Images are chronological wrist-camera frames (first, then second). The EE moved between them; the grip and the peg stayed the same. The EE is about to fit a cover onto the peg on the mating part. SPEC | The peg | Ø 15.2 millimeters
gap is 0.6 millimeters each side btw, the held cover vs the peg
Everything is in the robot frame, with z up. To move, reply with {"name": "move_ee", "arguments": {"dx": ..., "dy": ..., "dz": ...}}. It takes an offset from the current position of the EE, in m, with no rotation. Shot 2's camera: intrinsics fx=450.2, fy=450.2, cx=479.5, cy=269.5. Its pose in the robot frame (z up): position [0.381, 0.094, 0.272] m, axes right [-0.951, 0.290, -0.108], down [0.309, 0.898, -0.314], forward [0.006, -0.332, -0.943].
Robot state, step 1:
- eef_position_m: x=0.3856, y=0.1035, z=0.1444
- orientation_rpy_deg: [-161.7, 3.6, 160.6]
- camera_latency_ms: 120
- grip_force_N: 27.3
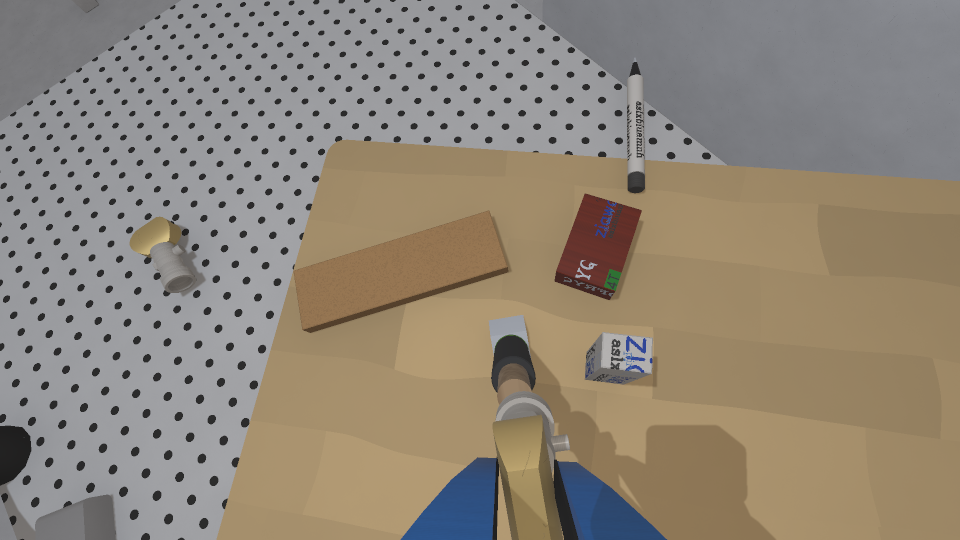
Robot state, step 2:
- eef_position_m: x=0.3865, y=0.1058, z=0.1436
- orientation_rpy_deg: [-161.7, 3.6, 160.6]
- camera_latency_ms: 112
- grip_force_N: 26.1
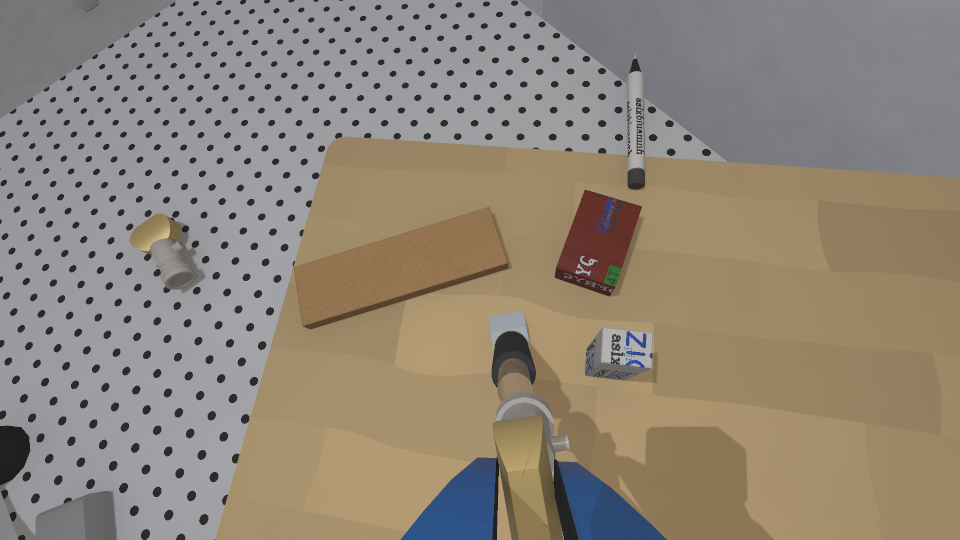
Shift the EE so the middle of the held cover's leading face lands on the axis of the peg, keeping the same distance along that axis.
{"name": "move_ee", "arguments": {"dx": 0.0017, "dy": -0.0038, "dz": 0.0012}}
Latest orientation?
[-161.7, 3.6, 160.6]
